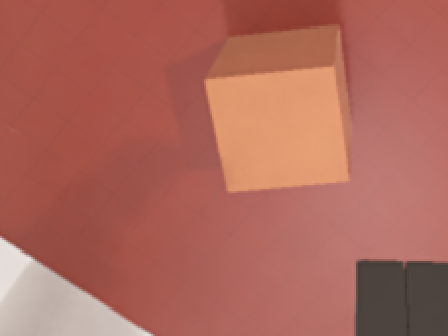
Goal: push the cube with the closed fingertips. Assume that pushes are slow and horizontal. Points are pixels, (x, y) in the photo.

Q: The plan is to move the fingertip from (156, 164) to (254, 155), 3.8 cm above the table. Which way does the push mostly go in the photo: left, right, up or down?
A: right

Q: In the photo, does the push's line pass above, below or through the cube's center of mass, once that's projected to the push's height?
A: Below it

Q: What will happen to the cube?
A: It slides, and turns counterclockwise by about 20° (seen from above).
